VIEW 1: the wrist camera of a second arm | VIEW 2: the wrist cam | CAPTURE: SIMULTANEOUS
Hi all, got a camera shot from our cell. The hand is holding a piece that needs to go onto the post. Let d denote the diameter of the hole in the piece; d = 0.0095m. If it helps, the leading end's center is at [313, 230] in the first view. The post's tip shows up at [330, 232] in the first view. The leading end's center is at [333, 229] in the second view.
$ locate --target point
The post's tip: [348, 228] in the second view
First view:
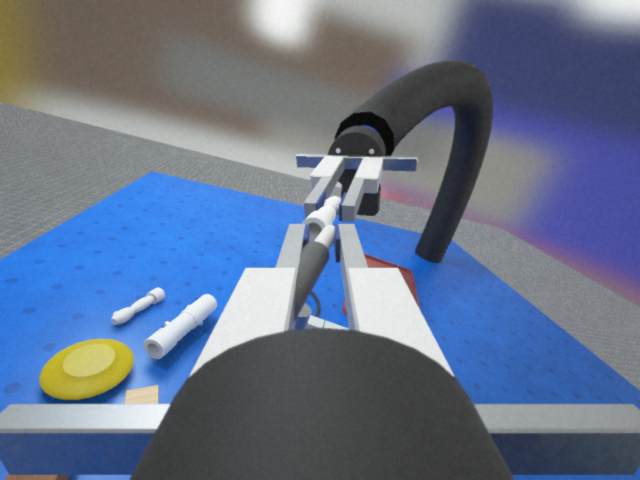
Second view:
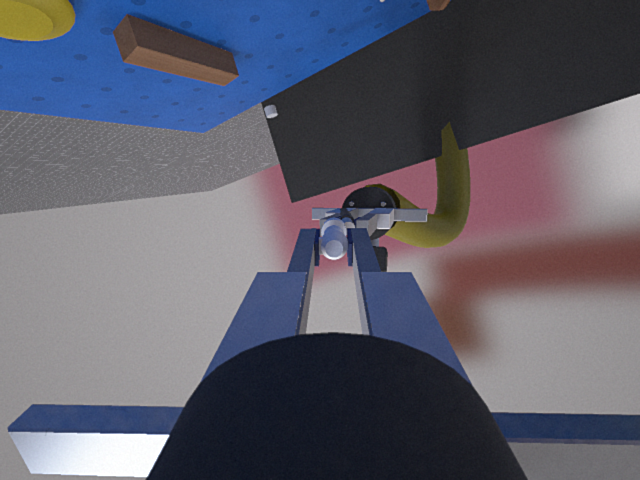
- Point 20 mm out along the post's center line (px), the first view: [337, 222]
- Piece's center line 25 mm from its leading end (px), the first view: [324, 217]
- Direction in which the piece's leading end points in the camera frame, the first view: [-0.25, 0.35, -0.90]
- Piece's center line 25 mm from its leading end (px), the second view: [333, 235]
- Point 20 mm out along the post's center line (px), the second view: [350, 232]
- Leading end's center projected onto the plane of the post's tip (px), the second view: [333, 229]
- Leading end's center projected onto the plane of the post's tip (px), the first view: [313, 230]

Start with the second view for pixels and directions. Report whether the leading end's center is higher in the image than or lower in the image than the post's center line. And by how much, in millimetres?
Lower, 0.7 mm

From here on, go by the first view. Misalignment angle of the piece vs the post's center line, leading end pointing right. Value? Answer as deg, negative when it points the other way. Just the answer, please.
0

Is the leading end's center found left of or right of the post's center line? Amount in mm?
Left, 10.0 mm
